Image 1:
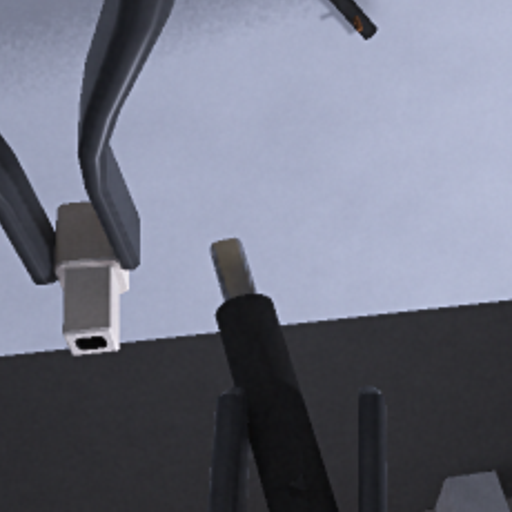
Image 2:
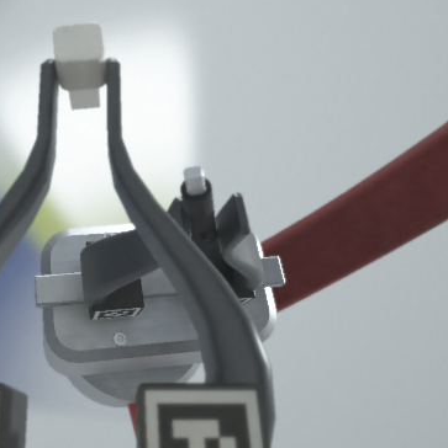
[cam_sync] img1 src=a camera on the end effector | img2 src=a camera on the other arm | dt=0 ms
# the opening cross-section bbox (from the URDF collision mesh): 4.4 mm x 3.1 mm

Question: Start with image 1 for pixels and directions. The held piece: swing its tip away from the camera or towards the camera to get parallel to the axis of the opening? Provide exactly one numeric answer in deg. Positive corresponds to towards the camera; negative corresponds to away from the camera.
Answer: 1.5
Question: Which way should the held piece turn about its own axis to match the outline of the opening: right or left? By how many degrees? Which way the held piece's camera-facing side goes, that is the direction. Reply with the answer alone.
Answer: left, 0.8°
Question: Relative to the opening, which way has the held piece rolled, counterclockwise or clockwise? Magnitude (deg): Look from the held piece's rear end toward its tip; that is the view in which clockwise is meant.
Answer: clockwise, 0.8°
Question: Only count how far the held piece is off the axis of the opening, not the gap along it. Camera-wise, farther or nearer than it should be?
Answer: Nearer
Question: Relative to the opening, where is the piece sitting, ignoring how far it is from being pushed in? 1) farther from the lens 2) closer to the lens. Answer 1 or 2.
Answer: 2
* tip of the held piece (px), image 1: (225, 246)
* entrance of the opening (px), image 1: (91, 343)
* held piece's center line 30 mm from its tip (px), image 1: (282, 438)
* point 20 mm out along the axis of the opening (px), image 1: (89, 463)
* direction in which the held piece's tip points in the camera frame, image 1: [-0.28, -0.81, 0.52]
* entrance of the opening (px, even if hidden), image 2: (85, 99)
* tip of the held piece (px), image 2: (193, 172)
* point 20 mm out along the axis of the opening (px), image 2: (89, 135)
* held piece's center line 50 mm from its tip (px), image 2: (203, 232)
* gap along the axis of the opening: 1.6 mm
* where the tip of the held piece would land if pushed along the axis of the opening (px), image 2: (193, 169)
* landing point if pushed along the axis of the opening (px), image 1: (224, 236)
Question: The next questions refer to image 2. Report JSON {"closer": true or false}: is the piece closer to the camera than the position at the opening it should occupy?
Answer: {"closer": true}
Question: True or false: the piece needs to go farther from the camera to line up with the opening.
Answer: True
